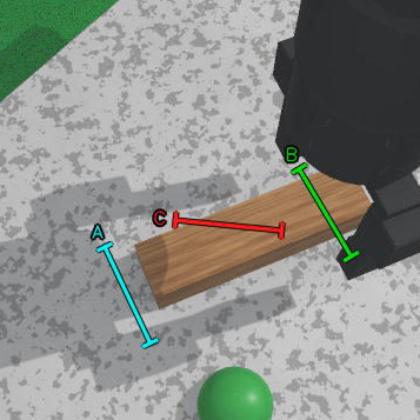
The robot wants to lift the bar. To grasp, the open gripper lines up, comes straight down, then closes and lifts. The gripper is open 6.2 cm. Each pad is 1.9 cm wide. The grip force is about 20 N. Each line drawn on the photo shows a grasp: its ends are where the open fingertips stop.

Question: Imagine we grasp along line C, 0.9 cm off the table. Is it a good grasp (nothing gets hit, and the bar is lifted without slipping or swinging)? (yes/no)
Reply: no
